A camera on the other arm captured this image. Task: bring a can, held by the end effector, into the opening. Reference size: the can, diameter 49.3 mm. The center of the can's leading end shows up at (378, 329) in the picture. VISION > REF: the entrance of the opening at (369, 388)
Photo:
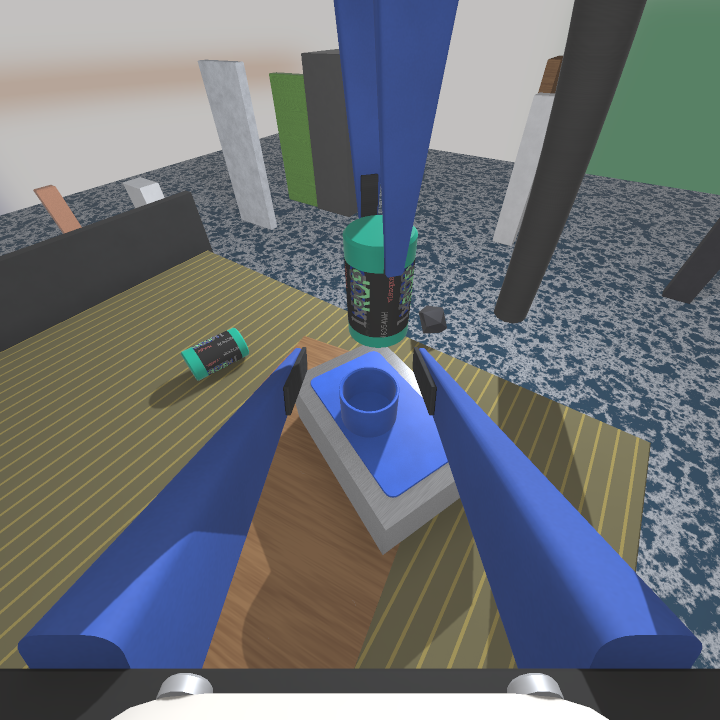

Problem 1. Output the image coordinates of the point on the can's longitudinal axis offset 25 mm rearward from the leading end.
(378, 305)
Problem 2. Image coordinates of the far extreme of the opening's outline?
(369, 368)
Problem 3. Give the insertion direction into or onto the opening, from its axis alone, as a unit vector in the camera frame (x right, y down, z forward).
[0.02, 0.69, 0.72]
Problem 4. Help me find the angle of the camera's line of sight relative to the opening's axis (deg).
39
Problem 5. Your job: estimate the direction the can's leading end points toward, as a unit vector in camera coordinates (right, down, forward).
[0.02, 0.69, 0.73]
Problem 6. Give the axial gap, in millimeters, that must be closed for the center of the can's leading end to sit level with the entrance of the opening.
73.0 mm
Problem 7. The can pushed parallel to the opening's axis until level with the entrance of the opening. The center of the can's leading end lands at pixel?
(376, 384)
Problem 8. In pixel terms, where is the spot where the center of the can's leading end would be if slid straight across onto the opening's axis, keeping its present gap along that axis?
(369, 333)
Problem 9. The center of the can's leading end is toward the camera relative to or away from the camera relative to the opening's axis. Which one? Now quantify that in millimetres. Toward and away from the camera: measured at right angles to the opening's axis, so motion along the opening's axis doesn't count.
5.4 mm away
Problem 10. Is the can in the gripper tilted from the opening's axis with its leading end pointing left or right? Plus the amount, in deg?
0°
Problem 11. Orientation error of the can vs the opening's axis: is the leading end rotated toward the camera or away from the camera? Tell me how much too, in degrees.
0°
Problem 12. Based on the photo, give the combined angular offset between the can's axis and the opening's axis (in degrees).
0
